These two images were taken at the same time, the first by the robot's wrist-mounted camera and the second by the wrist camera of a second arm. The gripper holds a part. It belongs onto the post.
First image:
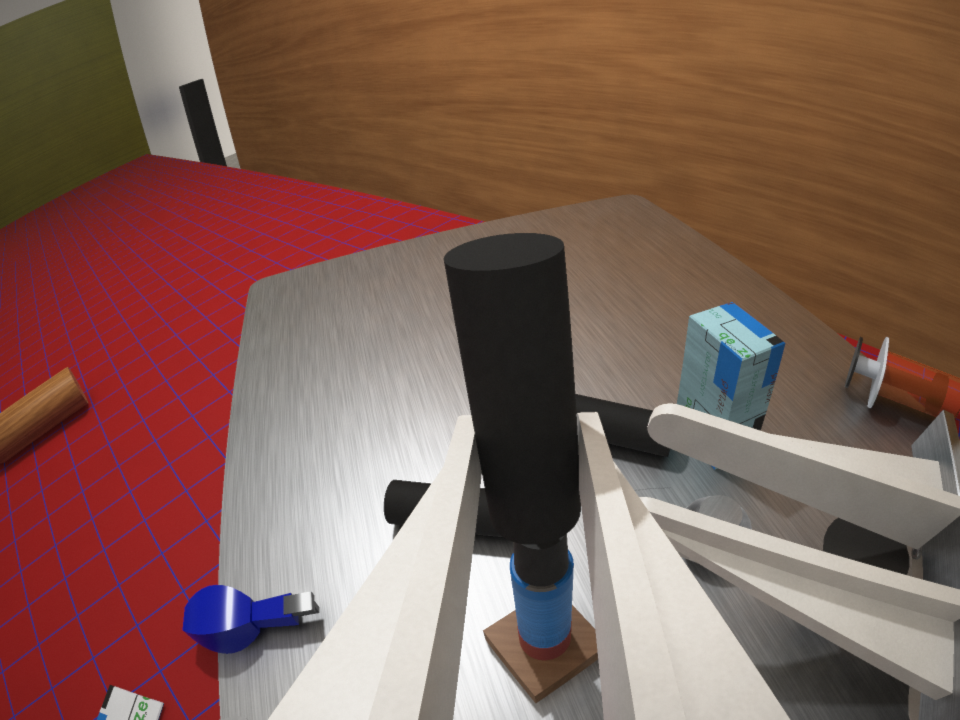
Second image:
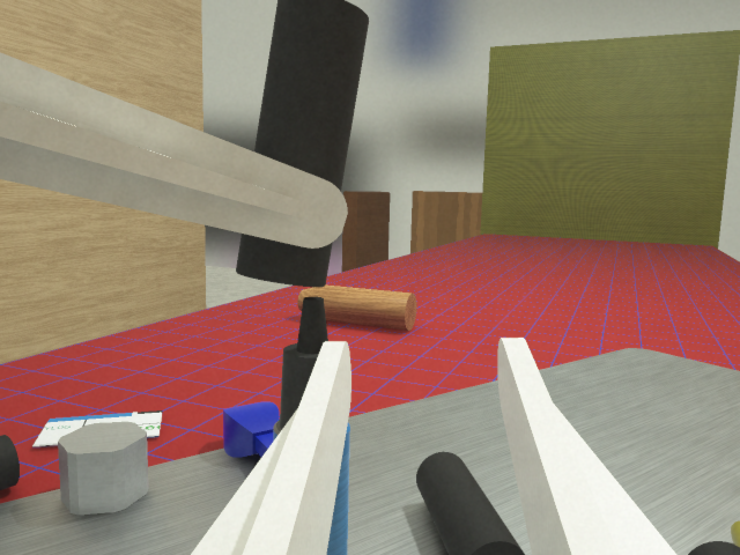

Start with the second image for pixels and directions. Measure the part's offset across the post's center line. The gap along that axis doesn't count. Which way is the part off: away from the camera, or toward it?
toward
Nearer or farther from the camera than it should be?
nearer
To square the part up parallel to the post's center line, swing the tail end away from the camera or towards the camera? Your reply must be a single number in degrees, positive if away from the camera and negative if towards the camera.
-4
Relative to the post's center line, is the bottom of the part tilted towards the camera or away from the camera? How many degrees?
towards, 4°
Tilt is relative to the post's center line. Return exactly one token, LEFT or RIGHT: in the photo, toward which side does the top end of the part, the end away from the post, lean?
RIGHT
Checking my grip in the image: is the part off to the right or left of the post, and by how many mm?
Left, 6.8 mm
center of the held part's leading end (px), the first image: [535, 512]
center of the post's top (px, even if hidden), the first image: [537, 498]
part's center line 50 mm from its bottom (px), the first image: [507, 277]
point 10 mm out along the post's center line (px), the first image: [536, 468]
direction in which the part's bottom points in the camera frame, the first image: [0.14, 0.88, 0.46]
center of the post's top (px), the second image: [313, 298]
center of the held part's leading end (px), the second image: [280, 279]
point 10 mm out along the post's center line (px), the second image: [314, 251]
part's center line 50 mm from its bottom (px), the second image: [319, 35]
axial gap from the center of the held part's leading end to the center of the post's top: 4.1 mm
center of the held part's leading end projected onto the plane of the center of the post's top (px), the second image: [280, 298]
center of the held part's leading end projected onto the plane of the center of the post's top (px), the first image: [536, 523]
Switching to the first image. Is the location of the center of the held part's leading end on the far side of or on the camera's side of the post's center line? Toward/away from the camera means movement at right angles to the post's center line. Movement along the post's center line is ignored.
camera's side
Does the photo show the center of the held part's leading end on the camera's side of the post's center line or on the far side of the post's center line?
camera's side
